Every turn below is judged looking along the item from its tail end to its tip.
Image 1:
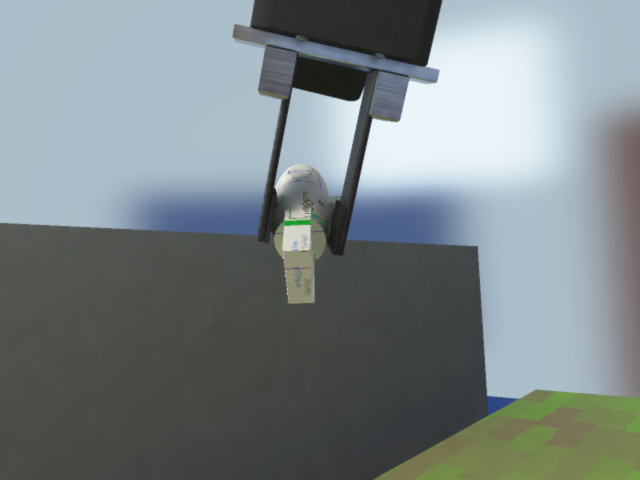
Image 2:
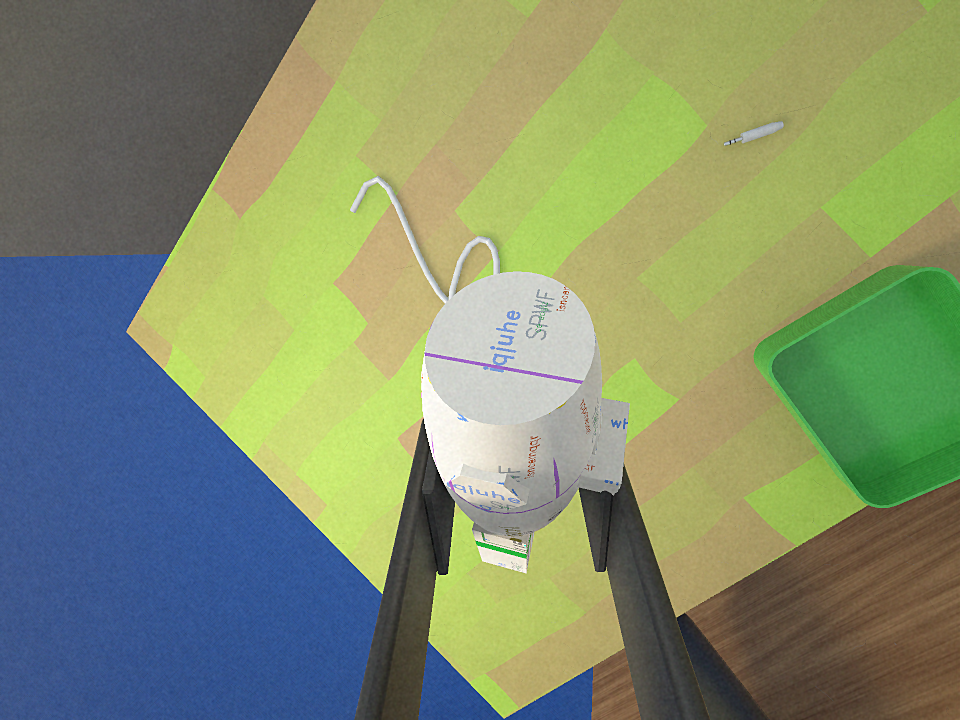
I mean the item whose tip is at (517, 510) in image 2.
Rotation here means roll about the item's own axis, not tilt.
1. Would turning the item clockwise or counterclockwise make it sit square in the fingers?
Counterclockwise
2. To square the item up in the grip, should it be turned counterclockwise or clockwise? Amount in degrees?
Counterclockwise, 16°
